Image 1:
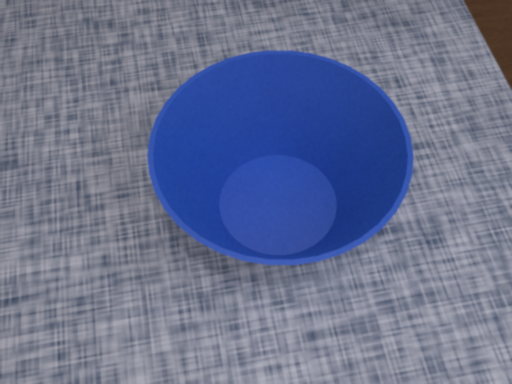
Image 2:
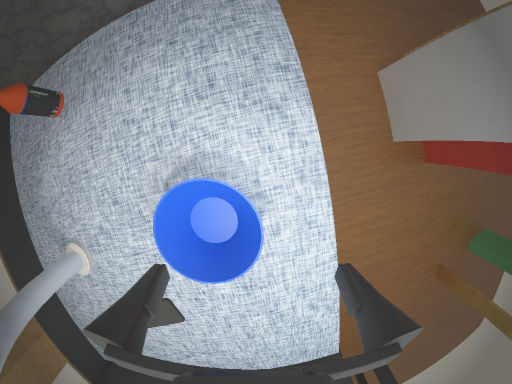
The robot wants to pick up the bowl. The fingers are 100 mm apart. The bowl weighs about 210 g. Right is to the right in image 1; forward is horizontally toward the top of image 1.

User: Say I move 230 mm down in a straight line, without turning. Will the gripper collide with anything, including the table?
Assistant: Yes.
